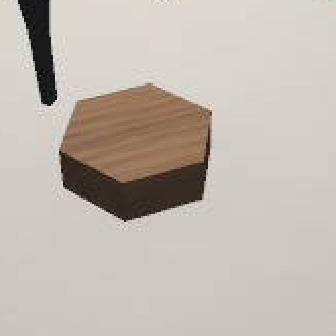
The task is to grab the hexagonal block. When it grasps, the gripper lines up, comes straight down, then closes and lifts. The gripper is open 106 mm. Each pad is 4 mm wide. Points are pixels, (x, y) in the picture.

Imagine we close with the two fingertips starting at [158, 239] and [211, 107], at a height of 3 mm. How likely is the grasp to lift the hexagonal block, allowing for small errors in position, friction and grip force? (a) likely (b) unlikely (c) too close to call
c
